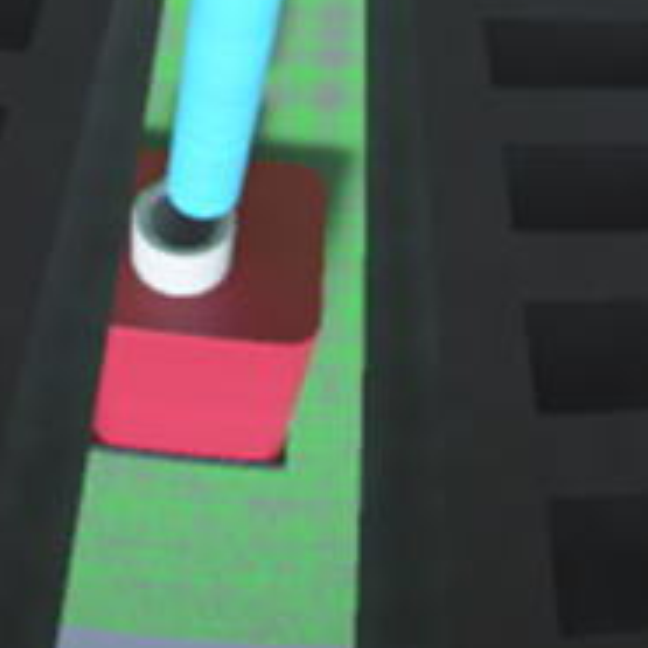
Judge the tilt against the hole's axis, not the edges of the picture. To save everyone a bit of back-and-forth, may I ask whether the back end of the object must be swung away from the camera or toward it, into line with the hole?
Away

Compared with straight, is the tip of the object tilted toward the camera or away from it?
The tip is tilted 2° away from the camera.

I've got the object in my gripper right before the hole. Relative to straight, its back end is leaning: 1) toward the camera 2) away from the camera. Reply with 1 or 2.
1

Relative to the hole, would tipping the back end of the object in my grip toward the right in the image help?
No

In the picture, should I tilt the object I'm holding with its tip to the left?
No

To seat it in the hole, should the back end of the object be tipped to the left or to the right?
left

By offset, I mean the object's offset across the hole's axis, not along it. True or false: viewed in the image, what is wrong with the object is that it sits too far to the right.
True
